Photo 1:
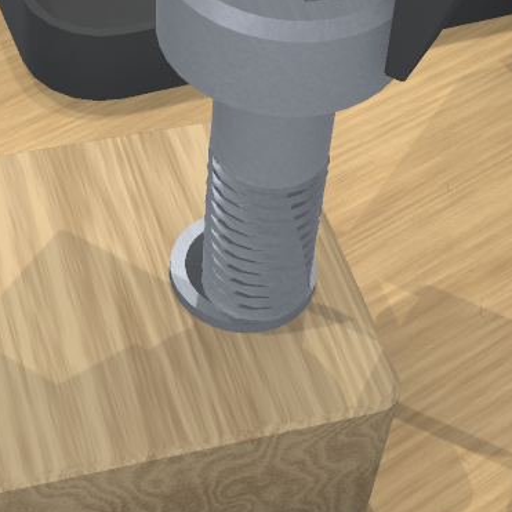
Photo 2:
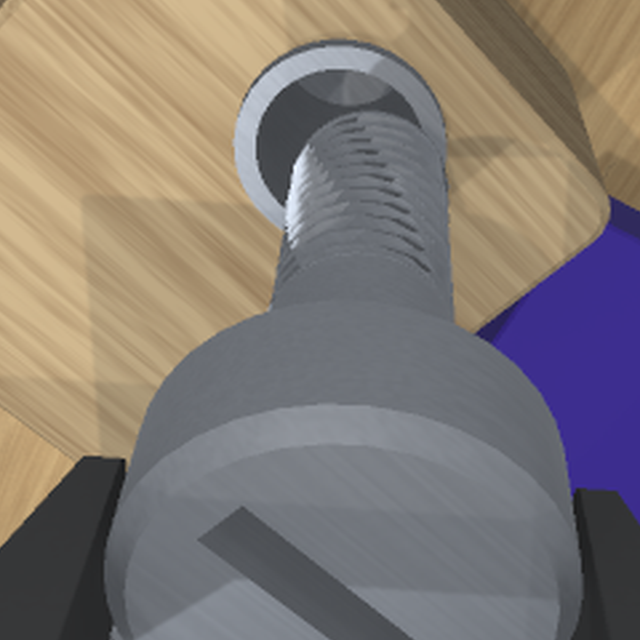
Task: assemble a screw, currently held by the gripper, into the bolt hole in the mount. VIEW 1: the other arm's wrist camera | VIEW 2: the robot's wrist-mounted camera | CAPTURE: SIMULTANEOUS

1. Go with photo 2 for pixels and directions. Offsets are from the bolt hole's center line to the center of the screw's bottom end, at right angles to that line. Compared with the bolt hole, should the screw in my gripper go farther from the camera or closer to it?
It should go closer to the camera.
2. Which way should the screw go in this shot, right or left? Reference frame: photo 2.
It should go left.
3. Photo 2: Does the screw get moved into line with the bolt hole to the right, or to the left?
left
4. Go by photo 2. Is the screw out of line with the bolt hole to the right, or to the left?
right
